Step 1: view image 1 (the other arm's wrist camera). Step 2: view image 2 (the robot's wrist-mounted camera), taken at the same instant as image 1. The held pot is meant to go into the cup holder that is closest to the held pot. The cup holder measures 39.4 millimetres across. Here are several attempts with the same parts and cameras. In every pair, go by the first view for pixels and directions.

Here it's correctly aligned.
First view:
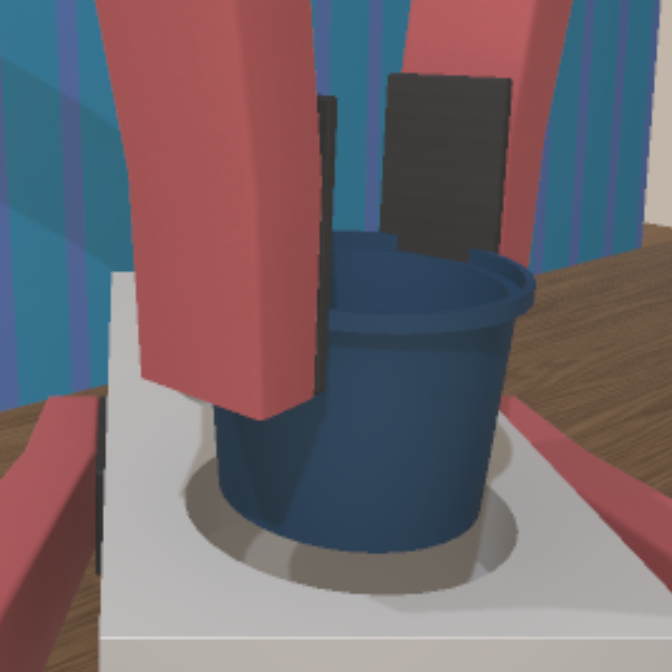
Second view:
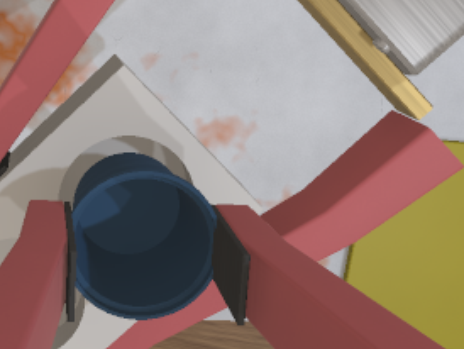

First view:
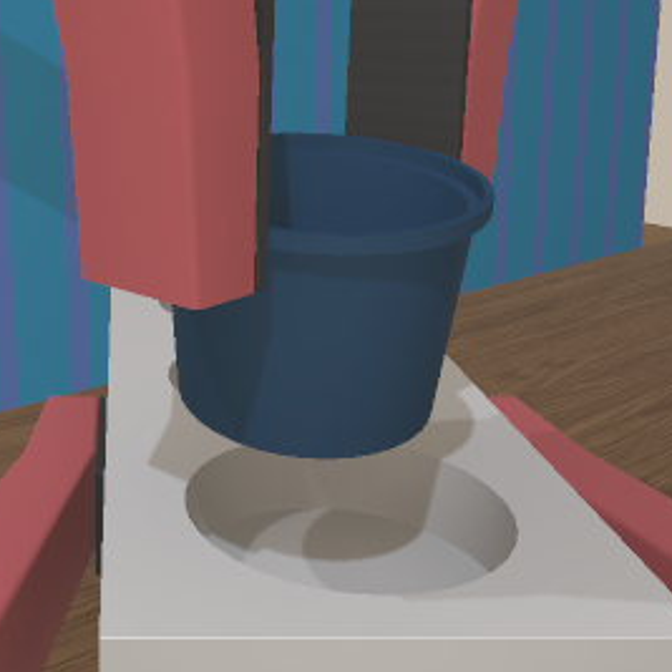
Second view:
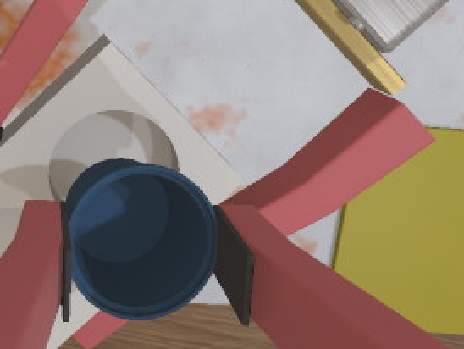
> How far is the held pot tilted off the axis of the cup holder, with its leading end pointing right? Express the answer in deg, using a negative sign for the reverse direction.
-2

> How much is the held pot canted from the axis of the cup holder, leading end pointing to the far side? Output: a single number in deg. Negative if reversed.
8

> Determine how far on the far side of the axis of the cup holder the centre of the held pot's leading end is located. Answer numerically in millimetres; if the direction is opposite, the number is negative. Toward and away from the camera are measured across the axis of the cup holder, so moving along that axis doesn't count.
4

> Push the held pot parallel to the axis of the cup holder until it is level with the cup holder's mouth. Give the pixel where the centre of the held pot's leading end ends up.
(299, 484)

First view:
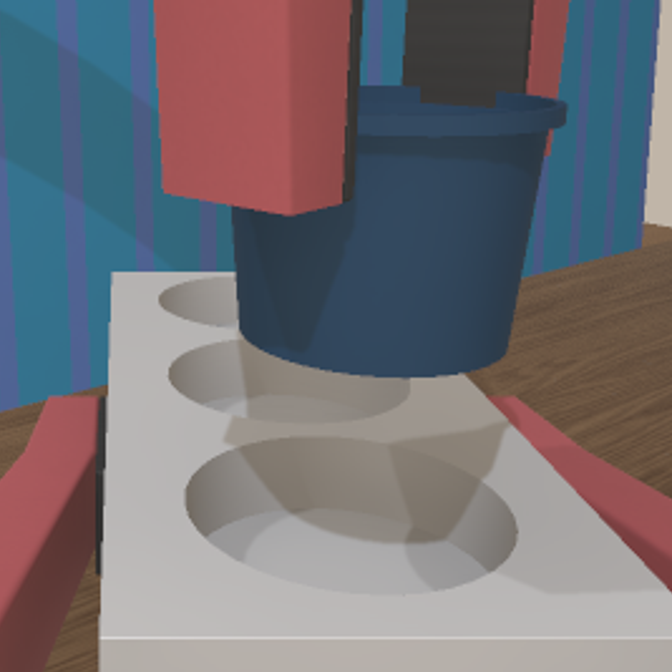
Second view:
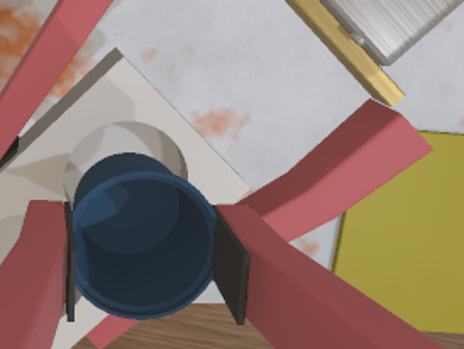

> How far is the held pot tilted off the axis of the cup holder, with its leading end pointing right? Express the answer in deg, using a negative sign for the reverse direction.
0

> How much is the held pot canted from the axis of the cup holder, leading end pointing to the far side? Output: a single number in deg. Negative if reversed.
0

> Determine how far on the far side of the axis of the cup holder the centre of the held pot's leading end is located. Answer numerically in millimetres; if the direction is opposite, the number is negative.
2

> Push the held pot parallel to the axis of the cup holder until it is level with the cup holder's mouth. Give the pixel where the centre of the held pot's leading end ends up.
(360, 498)

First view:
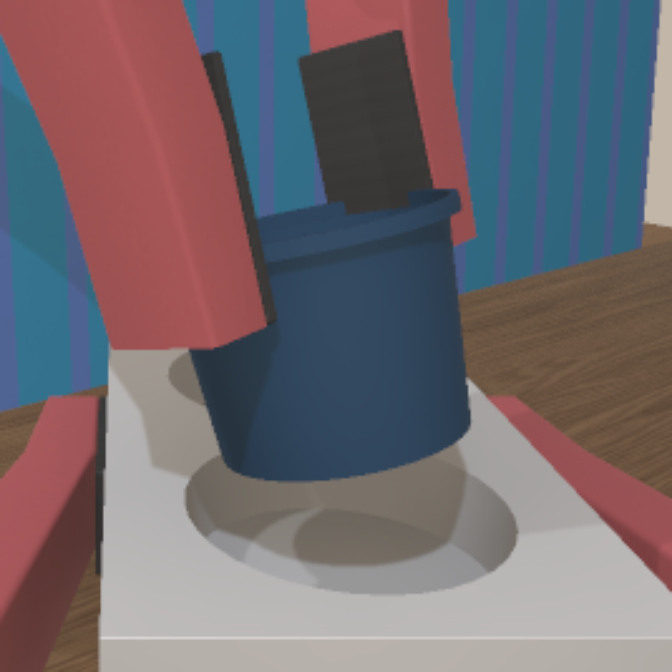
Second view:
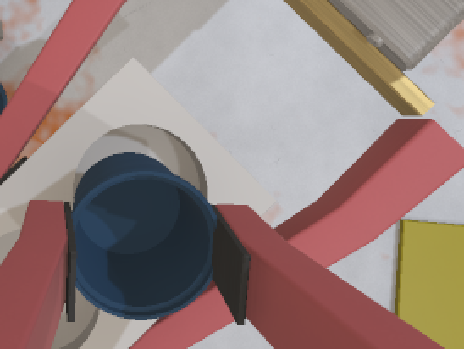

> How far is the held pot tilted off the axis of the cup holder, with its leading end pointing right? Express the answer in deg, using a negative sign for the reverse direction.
14

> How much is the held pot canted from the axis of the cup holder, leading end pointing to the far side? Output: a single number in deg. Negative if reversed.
-6

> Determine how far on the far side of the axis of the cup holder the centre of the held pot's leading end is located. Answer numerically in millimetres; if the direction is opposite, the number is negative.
5

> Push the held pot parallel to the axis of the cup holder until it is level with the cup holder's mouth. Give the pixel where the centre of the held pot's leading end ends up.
(341, 483)

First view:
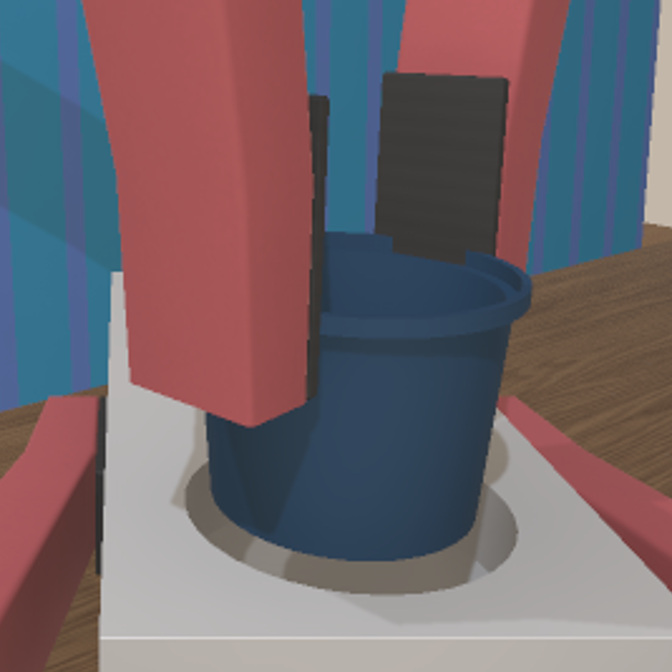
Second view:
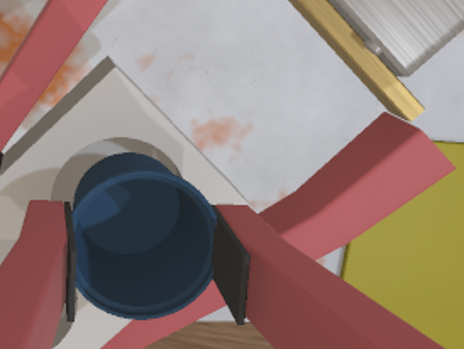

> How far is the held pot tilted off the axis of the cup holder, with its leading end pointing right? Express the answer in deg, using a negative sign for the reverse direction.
0

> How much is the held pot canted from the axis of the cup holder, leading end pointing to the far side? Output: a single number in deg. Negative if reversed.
0

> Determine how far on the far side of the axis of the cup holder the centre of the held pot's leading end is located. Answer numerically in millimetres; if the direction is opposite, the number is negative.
-2

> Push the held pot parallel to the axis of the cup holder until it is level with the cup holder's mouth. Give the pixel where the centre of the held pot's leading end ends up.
(339, 511)
